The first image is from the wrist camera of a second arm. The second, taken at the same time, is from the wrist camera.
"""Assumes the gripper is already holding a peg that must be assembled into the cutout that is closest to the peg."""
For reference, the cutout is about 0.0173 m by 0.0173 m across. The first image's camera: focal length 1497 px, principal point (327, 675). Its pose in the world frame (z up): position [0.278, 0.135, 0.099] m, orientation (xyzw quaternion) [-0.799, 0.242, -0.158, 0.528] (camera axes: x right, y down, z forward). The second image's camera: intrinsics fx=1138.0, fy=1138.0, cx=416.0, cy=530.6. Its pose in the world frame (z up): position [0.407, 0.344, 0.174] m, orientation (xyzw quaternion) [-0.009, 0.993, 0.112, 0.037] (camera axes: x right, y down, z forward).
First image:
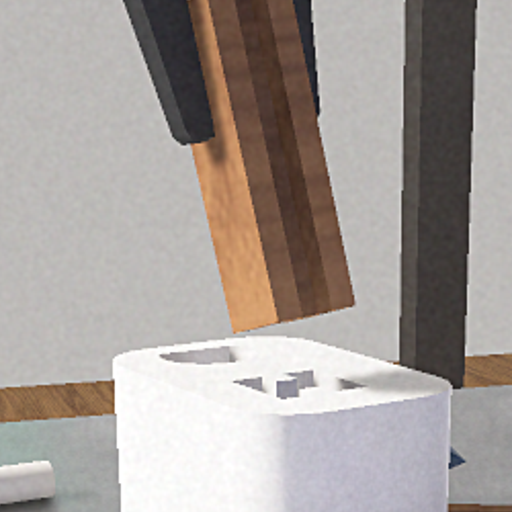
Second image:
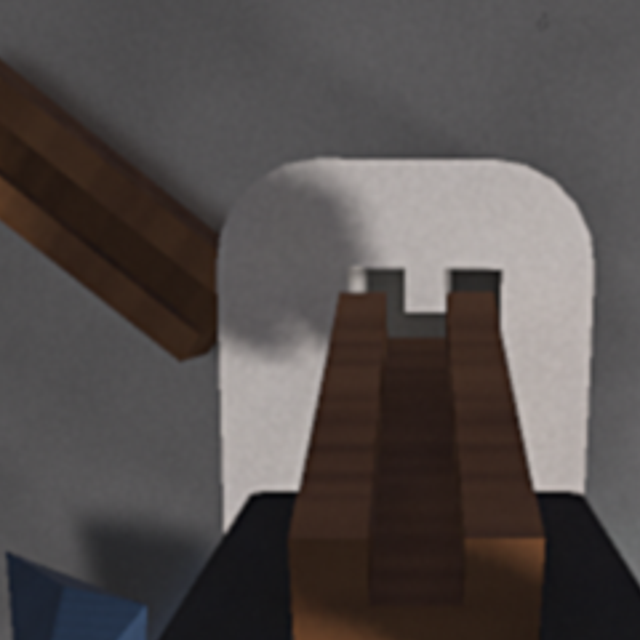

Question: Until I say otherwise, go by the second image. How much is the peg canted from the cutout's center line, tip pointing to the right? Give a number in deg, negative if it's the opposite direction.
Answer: -4
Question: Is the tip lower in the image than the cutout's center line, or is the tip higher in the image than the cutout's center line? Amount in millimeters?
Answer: 1.2 mm lower
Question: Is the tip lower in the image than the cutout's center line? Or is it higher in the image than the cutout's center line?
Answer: Lower
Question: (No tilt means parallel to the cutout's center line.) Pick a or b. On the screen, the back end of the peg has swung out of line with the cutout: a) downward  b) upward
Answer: a
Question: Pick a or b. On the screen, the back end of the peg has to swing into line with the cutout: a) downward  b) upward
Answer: b
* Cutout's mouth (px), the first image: (298, 383)
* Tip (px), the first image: (293, 319)
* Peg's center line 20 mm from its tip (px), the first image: (268, 200)
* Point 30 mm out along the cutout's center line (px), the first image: (296, 202)
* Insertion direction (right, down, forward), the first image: [0.00, 0.92, 0.39]
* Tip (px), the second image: (416, 364)
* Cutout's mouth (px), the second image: (423, 346)
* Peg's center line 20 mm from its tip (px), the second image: (416, 442)
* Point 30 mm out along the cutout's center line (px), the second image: (400, 367)
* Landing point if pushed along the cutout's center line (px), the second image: (423, 357)
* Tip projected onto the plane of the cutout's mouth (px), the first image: (294, 382)
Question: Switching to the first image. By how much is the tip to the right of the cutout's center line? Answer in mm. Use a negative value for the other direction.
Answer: -0.6
